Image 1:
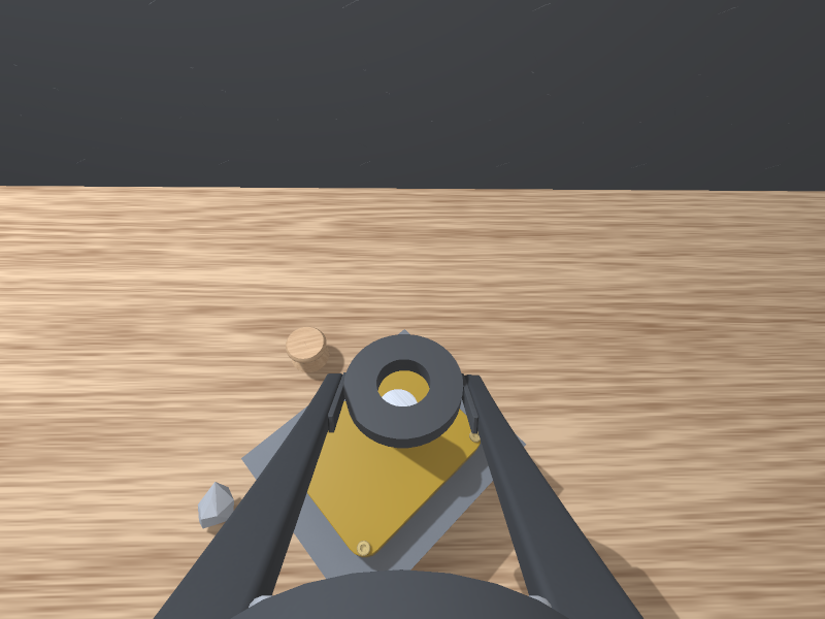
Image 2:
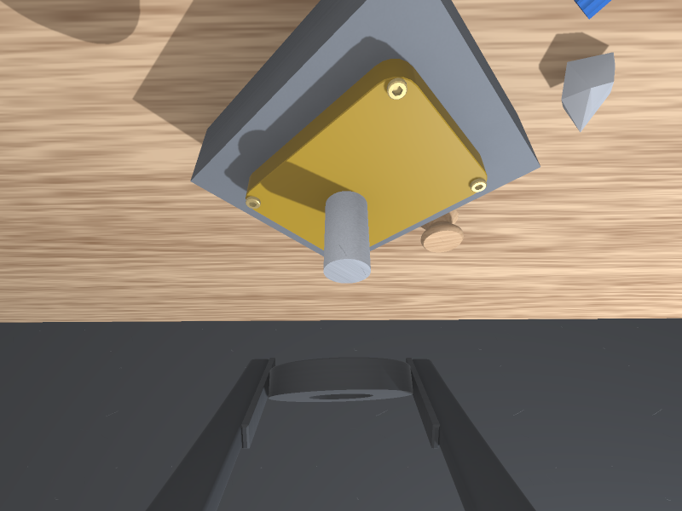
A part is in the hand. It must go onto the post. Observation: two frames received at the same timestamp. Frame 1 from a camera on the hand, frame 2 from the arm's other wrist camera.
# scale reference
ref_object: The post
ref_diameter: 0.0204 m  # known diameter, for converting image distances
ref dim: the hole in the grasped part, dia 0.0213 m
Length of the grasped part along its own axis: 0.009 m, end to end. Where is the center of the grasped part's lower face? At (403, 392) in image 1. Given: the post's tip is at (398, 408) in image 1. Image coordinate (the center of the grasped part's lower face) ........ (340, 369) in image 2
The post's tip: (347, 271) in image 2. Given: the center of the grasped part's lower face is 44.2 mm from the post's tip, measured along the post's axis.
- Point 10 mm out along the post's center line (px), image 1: (397, 401)
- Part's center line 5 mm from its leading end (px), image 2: (340, 385)
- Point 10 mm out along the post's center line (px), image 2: (347, 292)
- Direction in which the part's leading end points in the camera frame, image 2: [-0.03, -0.90, 0.43]
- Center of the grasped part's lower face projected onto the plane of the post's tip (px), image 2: (340, 260)
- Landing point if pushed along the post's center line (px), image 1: (403, 426)
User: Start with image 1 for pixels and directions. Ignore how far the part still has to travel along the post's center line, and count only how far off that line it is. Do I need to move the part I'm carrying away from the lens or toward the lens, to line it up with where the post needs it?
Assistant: I need to move it away from the lens.
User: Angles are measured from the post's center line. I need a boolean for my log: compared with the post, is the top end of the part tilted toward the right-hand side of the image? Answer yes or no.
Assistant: no
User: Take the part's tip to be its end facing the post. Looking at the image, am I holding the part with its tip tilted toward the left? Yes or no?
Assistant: No
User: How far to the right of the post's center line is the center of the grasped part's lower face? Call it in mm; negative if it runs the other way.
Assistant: +2.7
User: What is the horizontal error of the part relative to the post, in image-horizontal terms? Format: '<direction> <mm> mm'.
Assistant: right 2.7 mm
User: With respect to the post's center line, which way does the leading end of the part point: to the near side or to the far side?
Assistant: Near side
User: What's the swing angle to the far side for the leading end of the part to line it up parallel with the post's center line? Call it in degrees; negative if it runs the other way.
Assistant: +7.5
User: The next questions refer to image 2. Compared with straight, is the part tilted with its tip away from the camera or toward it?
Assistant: It's tilted with its tip toward the camera.
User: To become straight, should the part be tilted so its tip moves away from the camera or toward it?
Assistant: It should be tilted so its tip moves away from the camera.
